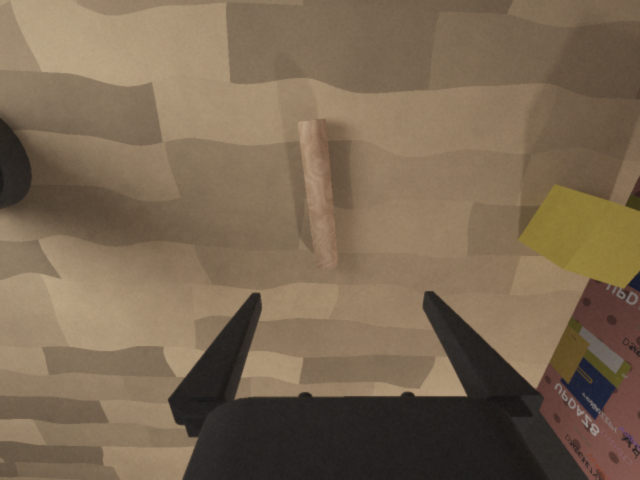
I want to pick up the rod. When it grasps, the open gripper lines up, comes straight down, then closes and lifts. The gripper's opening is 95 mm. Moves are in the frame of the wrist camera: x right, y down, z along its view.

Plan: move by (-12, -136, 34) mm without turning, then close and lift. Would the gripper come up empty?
Yes

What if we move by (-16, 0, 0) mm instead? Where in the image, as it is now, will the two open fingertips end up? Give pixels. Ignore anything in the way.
(235, 300) and (396, 299)

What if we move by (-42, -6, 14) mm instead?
(200, 287) and (349, 285)

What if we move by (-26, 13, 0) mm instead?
(217, 322) and (378, 320)

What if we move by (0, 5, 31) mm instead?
(270, 298) and (407, 296)
